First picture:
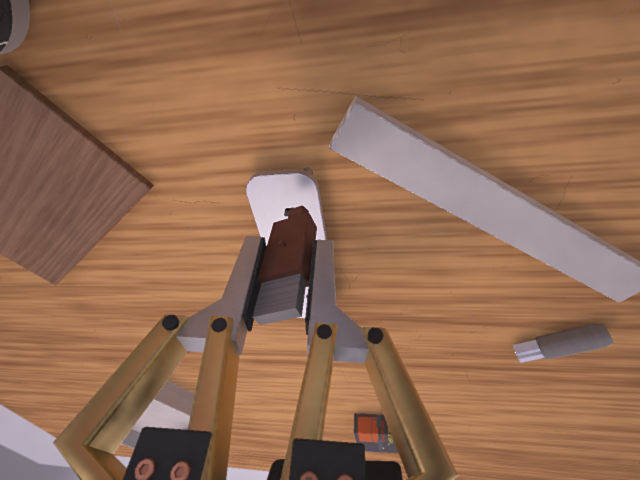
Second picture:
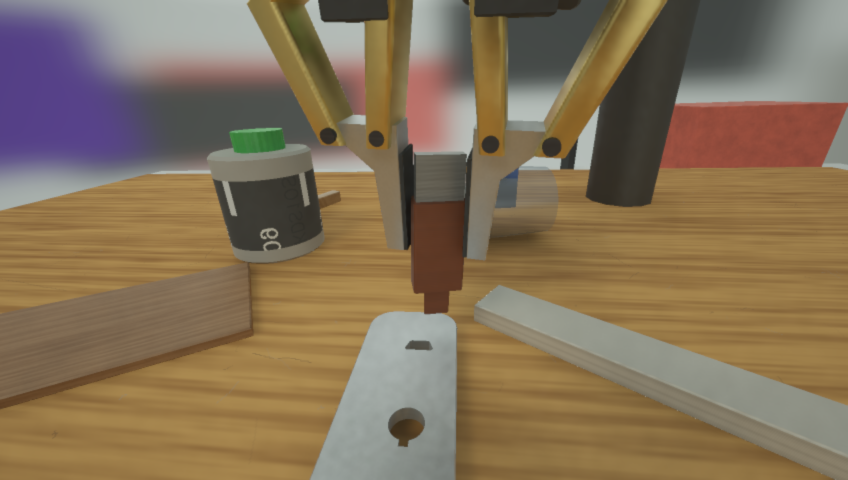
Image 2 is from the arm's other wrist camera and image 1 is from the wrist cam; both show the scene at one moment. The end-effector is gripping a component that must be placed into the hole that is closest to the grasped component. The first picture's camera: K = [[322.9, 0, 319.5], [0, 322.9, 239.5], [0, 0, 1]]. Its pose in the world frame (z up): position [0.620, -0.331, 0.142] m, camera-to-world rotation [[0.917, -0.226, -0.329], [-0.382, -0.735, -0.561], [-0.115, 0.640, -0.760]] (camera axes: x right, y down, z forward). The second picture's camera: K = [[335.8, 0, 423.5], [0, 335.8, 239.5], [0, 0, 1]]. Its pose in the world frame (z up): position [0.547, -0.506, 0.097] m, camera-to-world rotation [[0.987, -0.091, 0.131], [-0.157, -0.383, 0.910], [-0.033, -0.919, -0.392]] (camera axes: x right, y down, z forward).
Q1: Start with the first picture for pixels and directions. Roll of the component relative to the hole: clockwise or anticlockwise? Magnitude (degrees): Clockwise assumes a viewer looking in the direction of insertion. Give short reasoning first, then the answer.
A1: Across its tip, its midline runs from (289, 213) to (306, 207)
Matched to the hole, that would run from (288, 211) to (307, 209)
So it's rolled about 15° anticlockwise
Answer: 15° anticlockwise
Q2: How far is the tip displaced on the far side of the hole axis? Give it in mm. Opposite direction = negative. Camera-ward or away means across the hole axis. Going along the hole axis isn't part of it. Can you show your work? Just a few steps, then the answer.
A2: The first picture: tip at (298, 210), hole at (293, 211)
The second picture: tip at (435, 310), hole at (419, 345)
Let g be the gap along the axis, d the offset away from the first picture's camera, and s the offset to the right in the first picture
s ≈ 2.0 mm
In the first picture it looks -1.3 mm out along the axis: 0.6 g + 0.8 d - 0.01 s = -1.3
In the second picture it looks 12.2 mm out along the axis: 0.76 g - 0.55 d - 0.35 s = 12.2
Solving: g = 10.3 mm, d = -9.3 mm
Answer: -9.3
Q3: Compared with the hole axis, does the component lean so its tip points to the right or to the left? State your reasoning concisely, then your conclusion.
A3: Tip at (298, 210)
50 mm back along its center line: (281, 295)
If it were straight, that would be at (273, 293)
The difference has a component of 7.6 px to the right
At about 2.92 px/mm, that's 7.6 / 2.92 = 2.6 mm
Its rear end leans asin(2.6 / 50) = 3° that way, so its tip points to the left
Answer: left
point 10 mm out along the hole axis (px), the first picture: (289, 223)
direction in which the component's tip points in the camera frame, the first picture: [0.07, -0.65, 0.75]
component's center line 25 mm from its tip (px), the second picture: (437, 251)
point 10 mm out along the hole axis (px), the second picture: (418, 323)
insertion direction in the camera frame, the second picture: [0.03, 0.92, 0.39]
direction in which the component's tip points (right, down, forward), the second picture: [-0.01, 0.91, 0.42]
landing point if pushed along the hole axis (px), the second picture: (435, 332)
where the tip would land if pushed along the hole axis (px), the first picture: (301, 198)
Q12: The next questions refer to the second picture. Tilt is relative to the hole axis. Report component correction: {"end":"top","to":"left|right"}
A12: {"end":"top","to":"left"}
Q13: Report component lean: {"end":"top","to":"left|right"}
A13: {"end":"top","to":"right"}
